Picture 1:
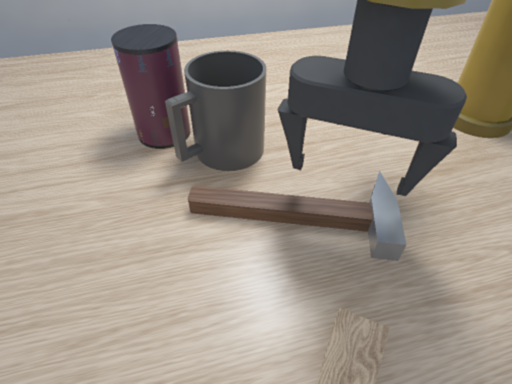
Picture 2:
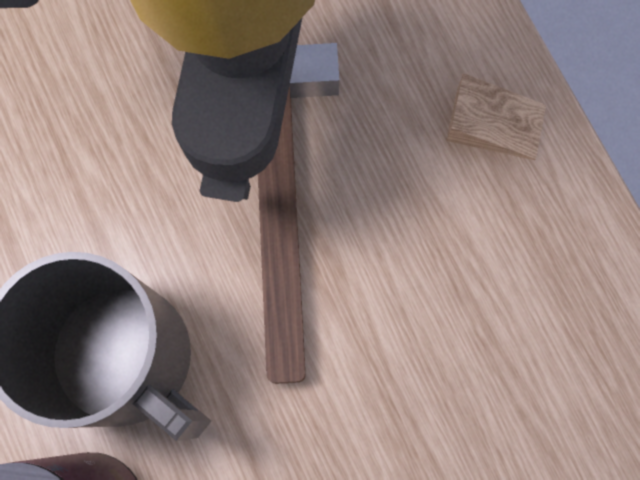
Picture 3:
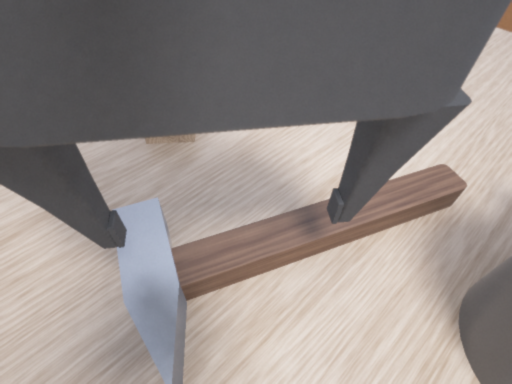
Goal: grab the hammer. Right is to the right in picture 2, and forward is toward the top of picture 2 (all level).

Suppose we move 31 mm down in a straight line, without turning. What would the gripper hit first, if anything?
The hammer
